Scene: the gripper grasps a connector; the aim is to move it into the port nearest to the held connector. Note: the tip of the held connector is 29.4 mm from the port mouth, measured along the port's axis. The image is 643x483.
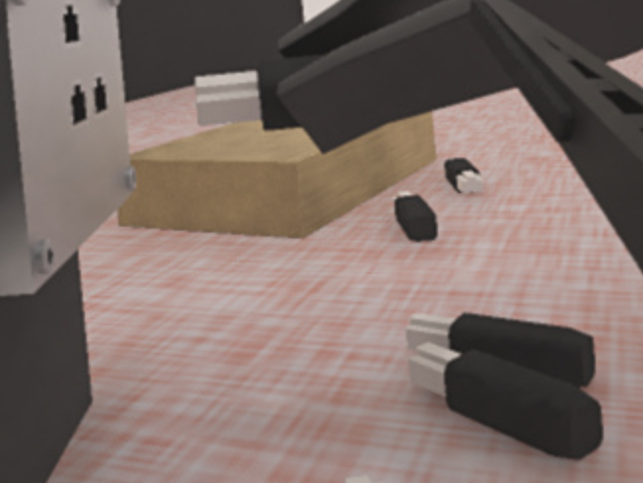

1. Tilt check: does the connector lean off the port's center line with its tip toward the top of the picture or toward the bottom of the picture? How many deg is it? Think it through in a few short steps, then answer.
Tip at (197, 102)
10 mm back along its center line: (238, 98)
If it were straight, that would be at (238, 98)
The difference has a component of 0.6 px toward the top of the picture
At about 4.16 px/mm, that's 0.6 / 4.16 = 0.1 mm
Its back end leans asin(0.1 / 10) = 1° that way, so its tip points toward the bottom of the picture
So: 1° down
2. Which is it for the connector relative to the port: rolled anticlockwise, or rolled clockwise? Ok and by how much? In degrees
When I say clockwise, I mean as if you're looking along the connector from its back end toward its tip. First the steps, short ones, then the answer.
Across its tip, its midline runs from (195, 86) to (199, 117)
Matched to the port, that would run from (195, 84) to (199, 120)
So it's rolled about 24° anticlockwise
So: 24° anticlockwise
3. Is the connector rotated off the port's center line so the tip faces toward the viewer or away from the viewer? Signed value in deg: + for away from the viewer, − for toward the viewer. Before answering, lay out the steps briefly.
If it were straight, the connector would be seen about 81° from end-on
It's seen about 86° from end-on
Its back end leans 86 - 81 = 5° away from the viewer, so its tip points toward the viewer
So: -5
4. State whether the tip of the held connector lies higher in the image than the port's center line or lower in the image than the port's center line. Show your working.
Tip at (197, 102), port at (79, 107)
Gap along the axis ≈ 29.4 mm
Pushed straight in, it lands at (78, 112)
Its miss has a component of 4.6 px toward the bottom of the picture
Scale that way ≈ 4.1 px/mm
Offset = 4.6 / 4.1 = 1.1 mm
So: lower
